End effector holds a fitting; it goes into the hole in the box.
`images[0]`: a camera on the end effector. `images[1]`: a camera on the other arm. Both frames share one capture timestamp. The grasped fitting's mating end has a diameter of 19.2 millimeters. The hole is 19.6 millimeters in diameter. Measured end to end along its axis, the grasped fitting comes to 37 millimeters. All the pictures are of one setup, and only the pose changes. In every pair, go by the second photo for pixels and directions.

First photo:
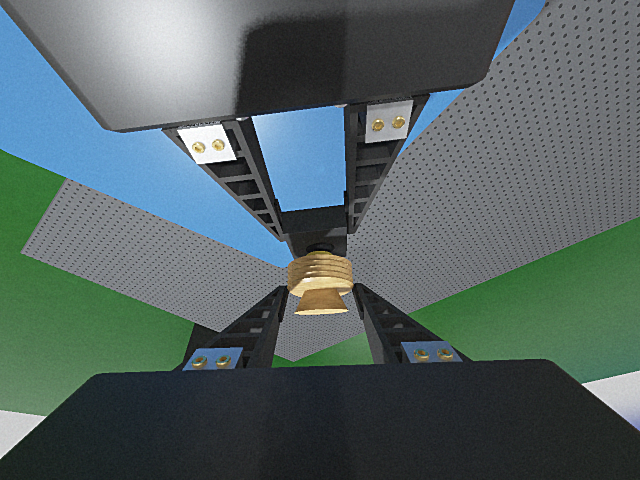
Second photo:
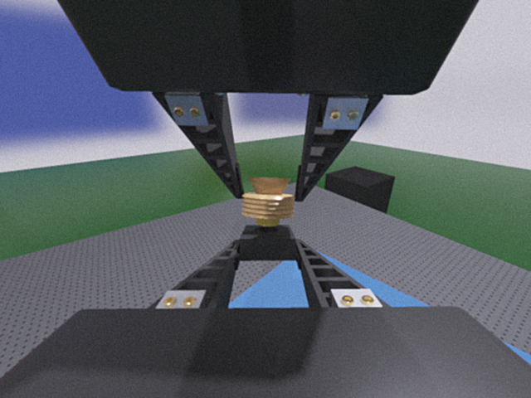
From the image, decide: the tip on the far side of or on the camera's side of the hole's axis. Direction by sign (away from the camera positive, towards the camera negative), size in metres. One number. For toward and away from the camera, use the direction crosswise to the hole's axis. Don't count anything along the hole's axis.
+0.0031
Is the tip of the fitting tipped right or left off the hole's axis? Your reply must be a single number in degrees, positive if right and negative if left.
-3

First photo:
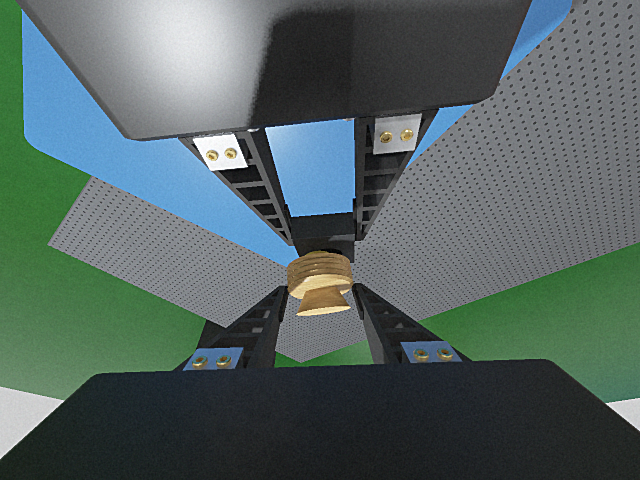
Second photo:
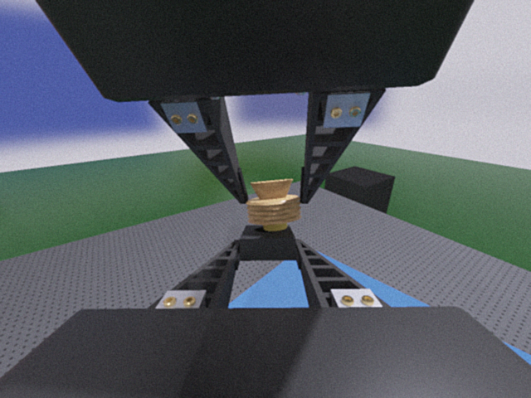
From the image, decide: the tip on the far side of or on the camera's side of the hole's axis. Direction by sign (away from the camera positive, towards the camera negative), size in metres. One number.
-0.0001
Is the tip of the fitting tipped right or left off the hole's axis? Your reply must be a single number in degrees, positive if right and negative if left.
+5

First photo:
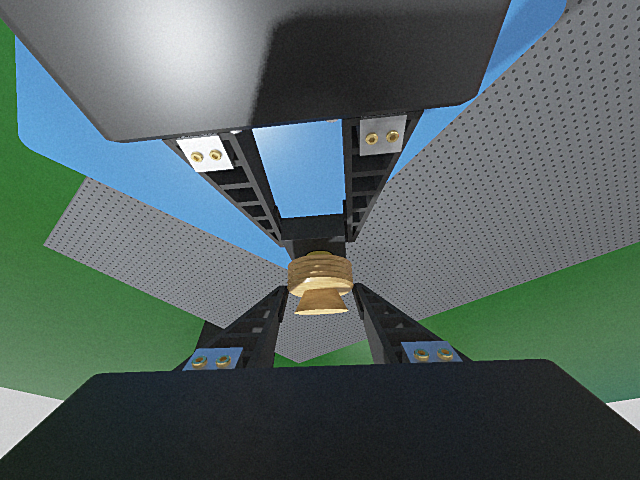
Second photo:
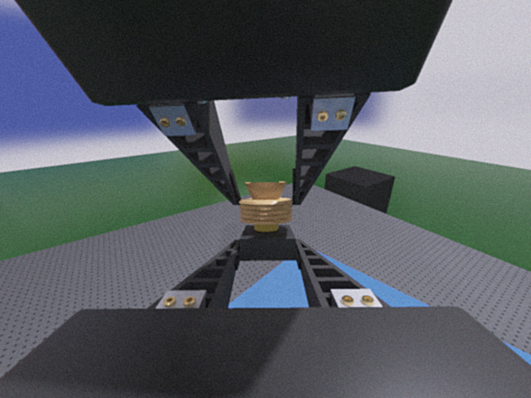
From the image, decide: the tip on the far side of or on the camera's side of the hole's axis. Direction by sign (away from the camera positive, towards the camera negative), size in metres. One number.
0.0000
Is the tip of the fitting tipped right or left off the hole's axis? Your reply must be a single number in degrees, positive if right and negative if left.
0

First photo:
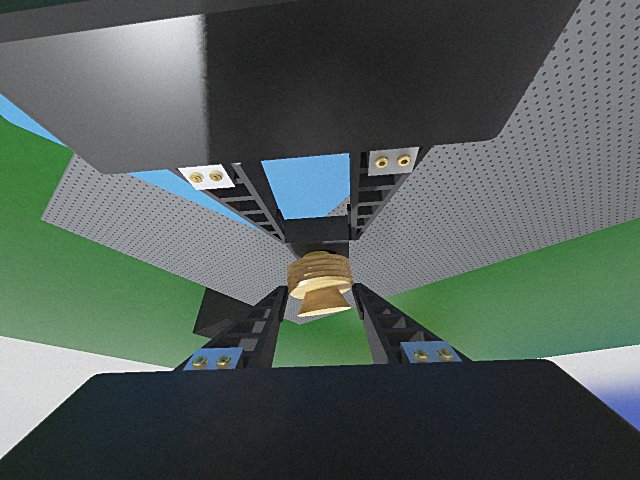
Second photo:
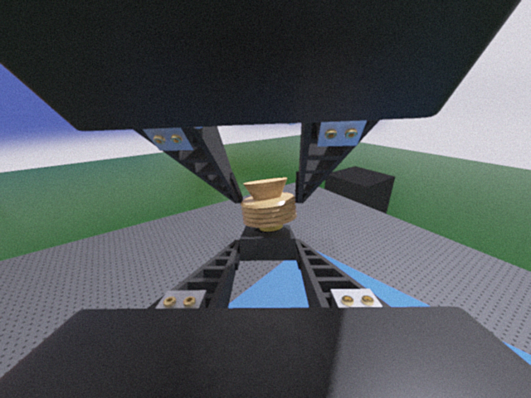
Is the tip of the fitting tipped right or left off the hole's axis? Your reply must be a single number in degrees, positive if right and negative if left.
+7

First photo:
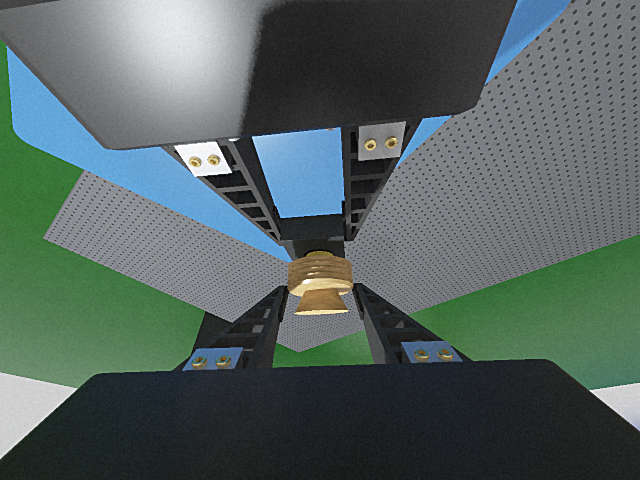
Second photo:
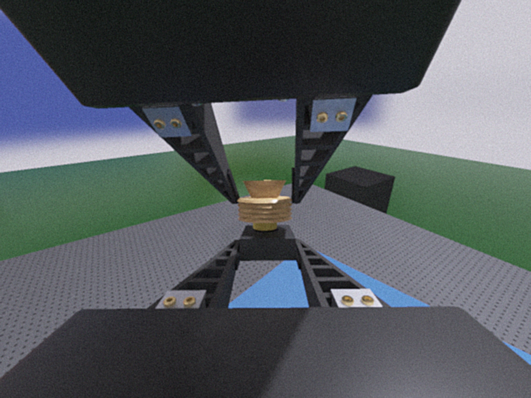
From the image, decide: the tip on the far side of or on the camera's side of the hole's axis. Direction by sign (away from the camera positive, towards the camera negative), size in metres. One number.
-0.0017
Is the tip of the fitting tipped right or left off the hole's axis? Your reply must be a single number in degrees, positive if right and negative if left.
0
